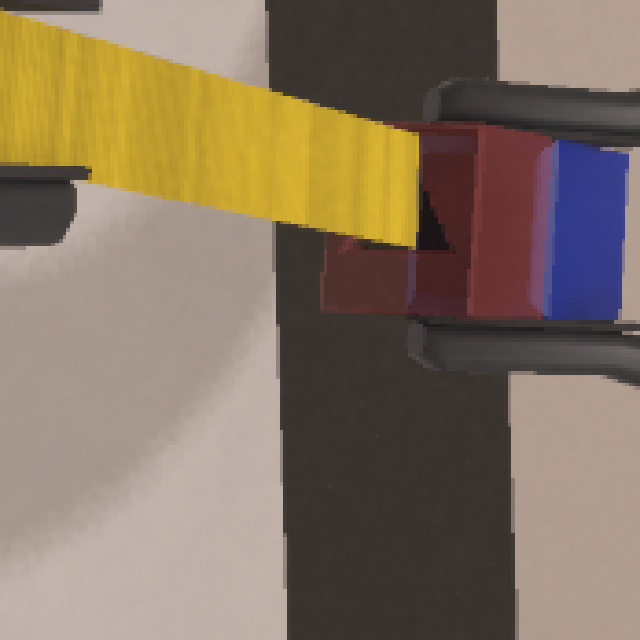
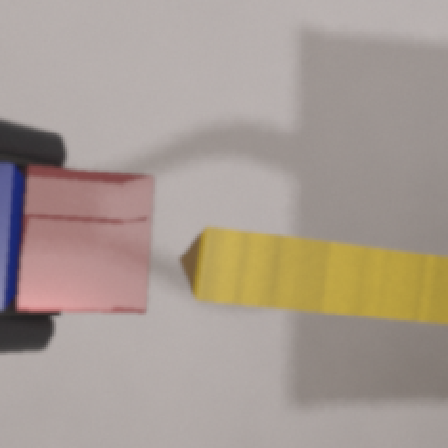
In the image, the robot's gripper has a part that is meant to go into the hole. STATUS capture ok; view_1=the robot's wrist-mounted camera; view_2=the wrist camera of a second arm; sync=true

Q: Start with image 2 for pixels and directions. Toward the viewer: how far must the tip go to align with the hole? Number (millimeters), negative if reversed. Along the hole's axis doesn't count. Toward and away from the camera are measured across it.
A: -2.3
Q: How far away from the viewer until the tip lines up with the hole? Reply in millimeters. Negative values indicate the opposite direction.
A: 2.3
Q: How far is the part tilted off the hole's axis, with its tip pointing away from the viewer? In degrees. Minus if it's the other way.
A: -1
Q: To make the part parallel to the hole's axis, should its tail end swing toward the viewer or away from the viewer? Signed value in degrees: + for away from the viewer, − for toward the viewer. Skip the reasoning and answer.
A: -1
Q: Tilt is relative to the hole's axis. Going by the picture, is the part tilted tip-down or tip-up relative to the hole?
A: tip-up
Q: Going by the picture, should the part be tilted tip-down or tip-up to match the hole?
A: tip-down
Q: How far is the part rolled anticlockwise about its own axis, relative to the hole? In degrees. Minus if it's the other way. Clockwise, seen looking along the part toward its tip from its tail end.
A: -26
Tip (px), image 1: (390, 193)
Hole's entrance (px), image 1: (400, 217)
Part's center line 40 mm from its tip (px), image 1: (84, 119)
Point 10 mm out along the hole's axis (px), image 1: (341, 211)
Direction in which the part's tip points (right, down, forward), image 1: [0.34, 0.23, 0.91]
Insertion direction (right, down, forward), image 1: [0.32, 0.17, 0.93]
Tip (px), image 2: (191, 261)
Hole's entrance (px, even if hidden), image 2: (134, 245)
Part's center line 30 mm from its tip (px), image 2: (403, 285)
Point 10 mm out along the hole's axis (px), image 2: (214, 249)
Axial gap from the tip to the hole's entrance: 6.3 mm
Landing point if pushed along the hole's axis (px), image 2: (139, 258)
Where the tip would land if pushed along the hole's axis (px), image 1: (426, 198)
